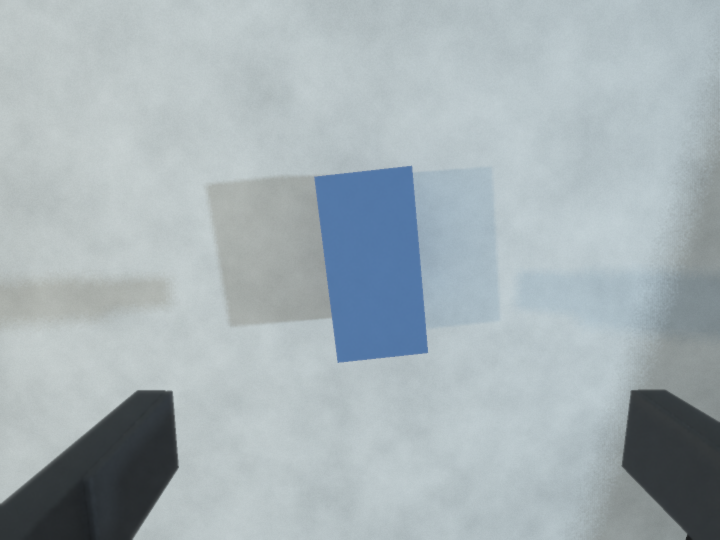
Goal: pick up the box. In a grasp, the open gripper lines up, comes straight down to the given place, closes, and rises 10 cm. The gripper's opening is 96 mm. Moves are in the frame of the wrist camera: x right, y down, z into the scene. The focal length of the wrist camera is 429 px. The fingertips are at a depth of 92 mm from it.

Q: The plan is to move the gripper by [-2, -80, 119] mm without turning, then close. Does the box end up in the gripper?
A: Yes

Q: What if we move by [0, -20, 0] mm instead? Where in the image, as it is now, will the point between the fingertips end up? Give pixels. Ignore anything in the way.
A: [402, 337]

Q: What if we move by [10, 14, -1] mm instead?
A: [450, 496]
